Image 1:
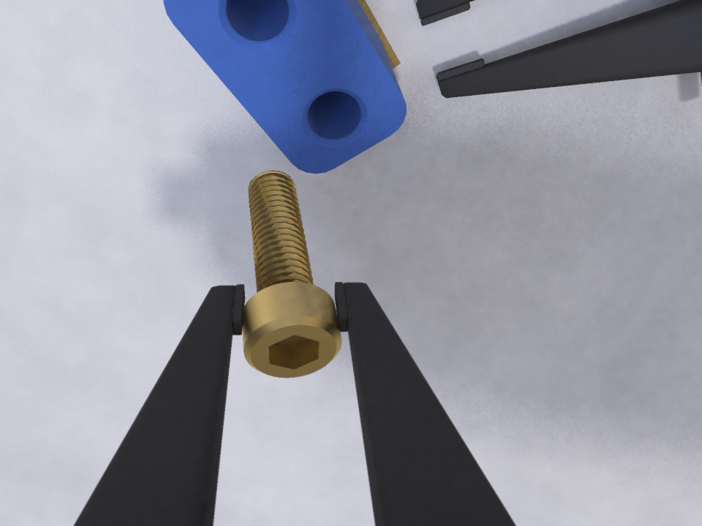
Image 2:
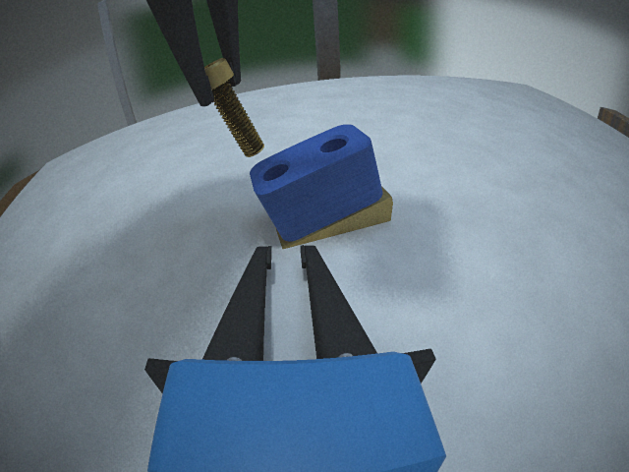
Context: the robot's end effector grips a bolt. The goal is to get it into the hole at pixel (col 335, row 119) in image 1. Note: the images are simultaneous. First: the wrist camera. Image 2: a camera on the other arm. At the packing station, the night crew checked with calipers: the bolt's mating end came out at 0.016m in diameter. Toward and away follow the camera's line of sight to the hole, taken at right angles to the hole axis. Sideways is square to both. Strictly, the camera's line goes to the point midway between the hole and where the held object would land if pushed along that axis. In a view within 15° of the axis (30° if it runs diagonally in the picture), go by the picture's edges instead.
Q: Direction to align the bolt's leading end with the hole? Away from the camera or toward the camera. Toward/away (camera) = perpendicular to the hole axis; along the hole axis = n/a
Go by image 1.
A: Toward
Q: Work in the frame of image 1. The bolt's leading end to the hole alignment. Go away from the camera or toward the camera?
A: Toward
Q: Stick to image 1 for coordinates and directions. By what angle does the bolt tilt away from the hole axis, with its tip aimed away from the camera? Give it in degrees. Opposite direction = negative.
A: -1
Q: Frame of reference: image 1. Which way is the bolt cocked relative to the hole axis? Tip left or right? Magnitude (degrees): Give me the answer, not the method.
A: 2° left
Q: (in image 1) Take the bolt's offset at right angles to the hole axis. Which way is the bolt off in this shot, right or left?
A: It's off to the left.
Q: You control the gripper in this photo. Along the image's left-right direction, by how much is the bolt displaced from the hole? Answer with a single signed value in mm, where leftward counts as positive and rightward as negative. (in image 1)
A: +22.9 mm
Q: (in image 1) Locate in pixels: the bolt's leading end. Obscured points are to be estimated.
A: x=272, y=188
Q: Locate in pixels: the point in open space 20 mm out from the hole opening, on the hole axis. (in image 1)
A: x=342, y=155
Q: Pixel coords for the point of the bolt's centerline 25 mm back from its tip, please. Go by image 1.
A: x=278, y=239
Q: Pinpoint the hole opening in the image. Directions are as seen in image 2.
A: x=274, y=170
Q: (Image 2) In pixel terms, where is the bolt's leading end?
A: x=254, y=150
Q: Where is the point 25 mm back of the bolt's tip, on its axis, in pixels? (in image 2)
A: x=237, y=121
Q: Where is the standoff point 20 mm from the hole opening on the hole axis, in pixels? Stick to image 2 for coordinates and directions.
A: x=260, y=143
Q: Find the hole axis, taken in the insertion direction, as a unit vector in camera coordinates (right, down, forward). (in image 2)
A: [0.31, 0.65, 0.69]
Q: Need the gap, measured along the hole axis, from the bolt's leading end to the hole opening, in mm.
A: 5.0
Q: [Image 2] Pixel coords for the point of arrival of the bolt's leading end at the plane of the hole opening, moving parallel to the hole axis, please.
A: x=257, y=156
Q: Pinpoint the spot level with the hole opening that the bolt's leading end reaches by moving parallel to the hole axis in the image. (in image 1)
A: x=271, y=179
